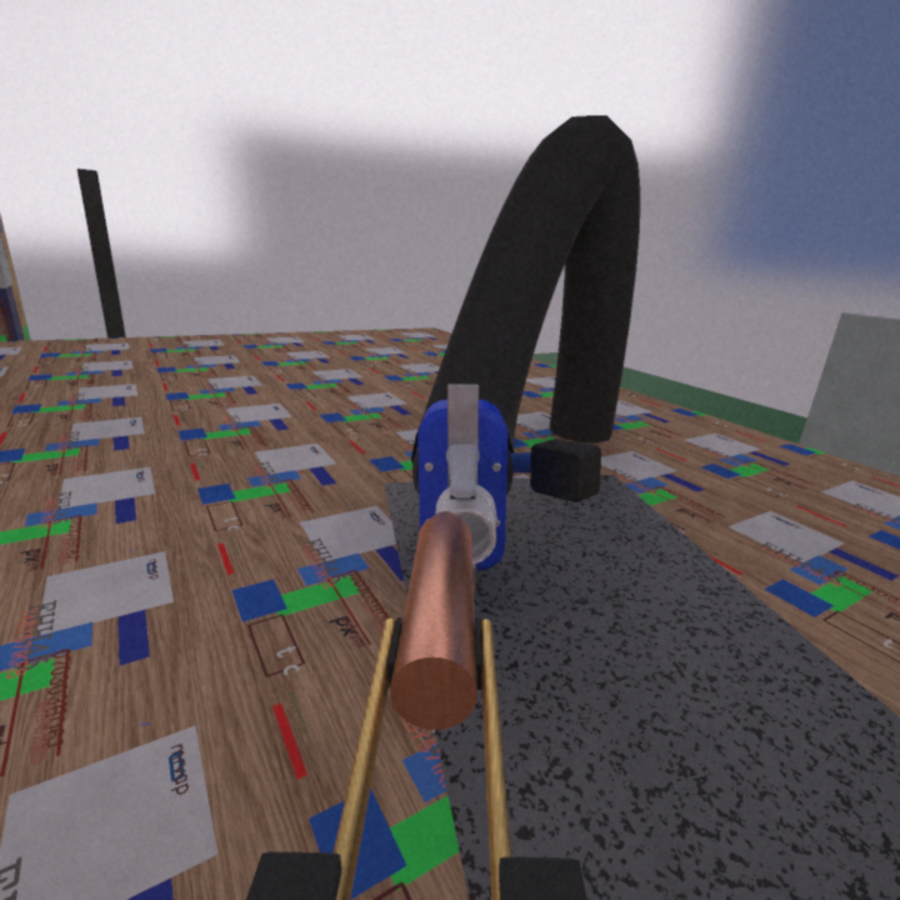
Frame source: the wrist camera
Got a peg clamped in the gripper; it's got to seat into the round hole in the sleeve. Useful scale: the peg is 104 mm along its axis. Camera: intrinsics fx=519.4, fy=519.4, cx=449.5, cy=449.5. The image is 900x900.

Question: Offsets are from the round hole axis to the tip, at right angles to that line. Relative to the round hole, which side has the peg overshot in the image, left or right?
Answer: Left
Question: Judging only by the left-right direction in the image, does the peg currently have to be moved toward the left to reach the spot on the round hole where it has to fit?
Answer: No
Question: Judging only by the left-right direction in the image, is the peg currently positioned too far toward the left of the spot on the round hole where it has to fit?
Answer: Yes
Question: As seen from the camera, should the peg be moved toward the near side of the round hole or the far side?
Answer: far
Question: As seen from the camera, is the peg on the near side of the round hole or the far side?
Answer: near
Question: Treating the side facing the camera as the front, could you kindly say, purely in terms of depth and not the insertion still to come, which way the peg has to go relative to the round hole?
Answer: Toward the back
